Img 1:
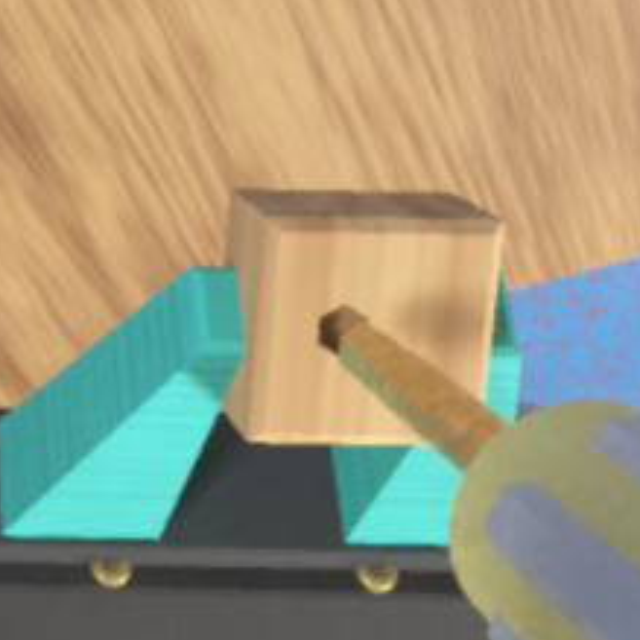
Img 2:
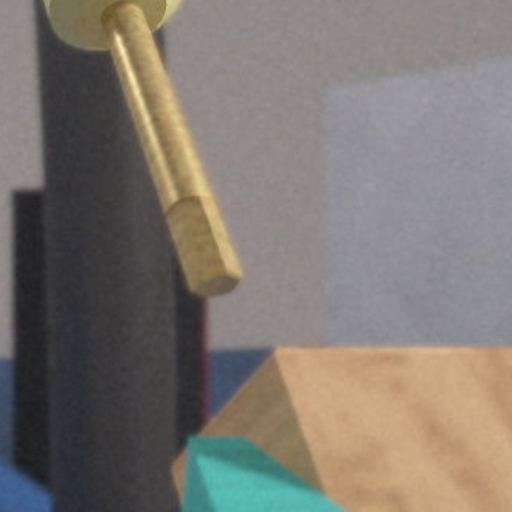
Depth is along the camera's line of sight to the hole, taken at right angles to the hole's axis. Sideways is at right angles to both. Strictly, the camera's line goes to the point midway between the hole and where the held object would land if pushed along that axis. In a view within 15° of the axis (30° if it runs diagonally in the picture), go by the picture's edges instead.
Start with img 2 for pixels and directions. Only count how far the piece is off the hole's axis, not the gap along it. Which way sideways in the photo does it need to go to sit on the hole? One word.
right

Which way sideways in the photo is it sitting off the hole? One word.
left
